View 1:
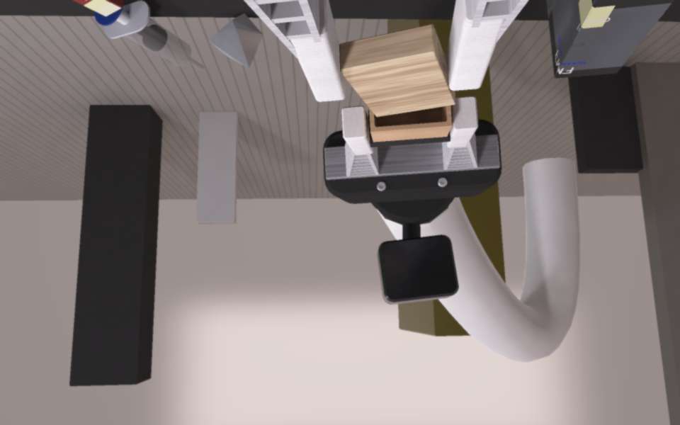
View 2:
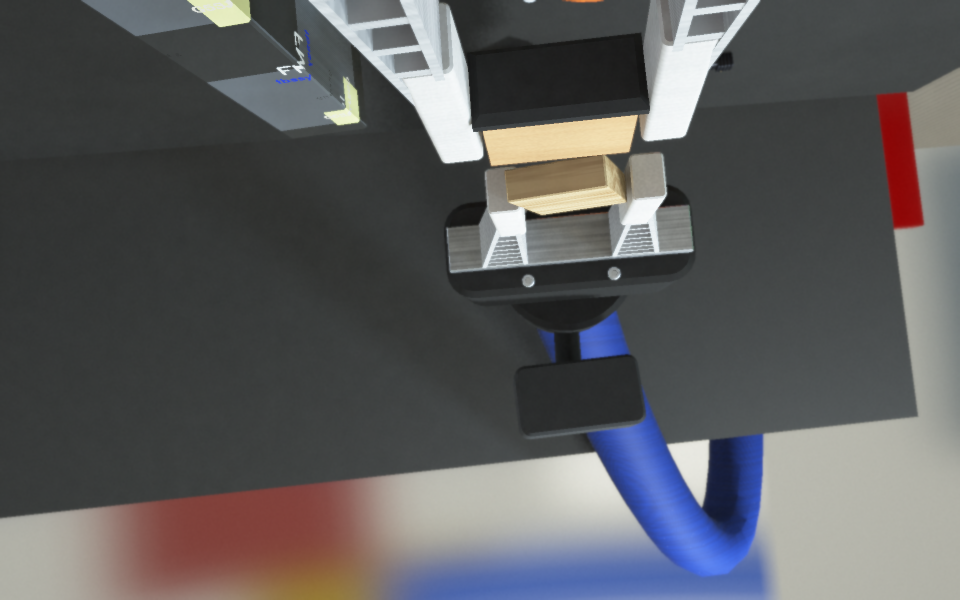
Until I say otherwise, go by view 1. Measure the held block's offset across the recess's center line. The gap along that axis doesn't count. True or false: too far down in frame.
True
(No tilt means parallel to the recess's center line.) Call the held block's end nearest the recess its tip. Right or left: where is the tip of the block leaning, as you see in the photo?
right
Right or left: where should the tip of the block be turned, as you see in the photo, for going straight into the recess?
left
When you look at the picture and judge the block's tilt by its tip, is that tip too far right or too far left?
The tip is too far right.
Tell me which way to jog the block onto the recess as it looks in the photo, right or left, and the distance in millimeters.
Left, 1.0 millimeters
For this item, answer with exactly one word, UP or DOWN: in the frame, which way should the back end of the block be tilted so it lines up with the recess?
DOWN
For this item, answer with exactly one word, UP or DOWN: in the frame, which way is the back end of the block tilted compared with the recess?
UP
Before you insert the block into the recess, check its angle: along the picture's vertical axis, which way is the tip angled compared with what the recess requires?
Down
